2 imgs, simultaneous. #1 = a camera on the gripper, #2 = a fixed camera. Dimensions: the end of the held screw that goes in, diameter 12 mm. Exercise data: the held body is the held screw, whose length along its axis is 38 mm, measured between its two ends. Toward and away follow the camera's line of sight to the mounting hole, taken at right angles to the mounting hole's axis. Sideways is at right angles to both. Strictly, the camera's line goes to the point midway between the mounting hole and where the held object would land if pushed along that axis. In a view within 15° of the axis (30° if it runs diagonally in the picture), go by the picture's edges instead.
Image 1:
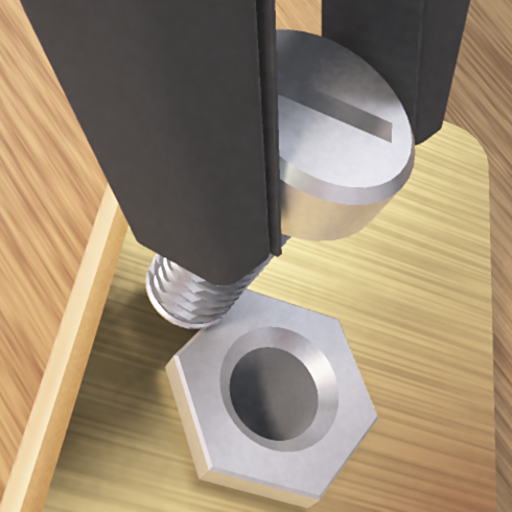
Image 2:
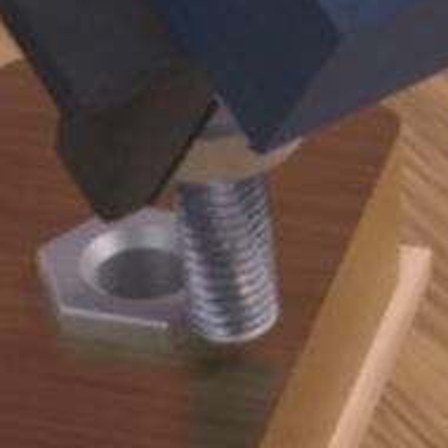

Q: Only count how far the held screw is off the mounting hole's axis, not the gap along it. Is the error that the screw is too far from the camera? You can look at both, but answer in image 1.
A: Yes
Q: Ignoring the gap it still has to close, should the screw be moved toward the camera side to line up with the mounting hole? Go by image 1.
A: Yes
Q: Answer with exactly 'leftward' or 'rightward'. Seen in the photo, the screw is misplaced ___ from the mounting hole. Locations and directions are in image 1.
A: leftward
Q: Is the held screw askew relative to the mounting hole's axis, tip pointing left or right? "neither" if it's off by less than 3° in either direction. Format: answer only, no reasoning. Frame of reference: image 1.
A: neither
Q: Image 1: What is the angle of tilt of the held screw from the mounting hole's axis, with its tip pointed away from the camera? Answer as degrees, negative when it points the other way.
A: -5
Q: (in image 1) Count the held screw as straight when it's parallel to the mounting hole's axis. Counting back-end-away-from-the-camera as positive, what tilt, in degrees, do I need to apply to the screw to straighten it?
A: -5 degrees
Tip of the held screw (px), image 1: (187, 289)
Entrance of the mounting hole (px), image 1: (280, 386)
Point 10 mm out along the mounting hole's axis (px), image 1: (313, 356)
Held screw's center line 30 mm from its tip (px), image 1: (289, 153)
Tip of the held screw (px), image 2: (232, 315)
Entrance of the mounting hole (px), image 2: (142, 262)
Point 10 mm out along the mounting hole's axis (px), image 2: (140, 200)
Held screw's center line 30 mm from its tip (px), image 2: (214, 130)
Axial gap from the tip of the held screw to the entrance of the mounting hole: 0.6 mm
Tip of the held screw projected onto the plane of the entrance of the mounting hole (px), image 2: (232, 318)
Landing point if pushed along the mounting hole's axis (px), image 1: (186, 291)
